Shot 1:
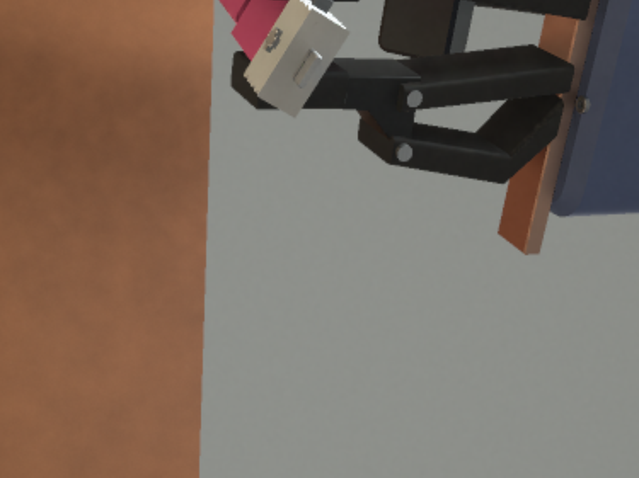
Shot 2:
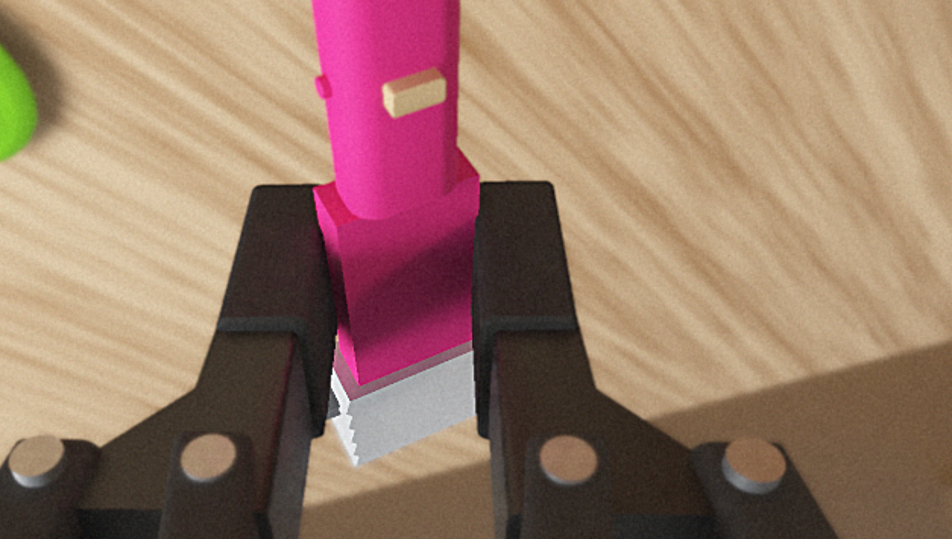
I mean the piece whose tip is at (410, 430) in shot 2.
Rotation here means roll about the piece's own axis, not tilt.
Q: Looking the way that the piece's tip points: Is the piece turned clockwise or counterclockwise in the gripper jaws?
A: Counterclockwise
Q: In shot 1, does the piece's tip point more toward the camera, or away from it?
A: Toward
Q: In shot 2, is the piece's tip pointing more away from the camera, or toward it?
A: Away
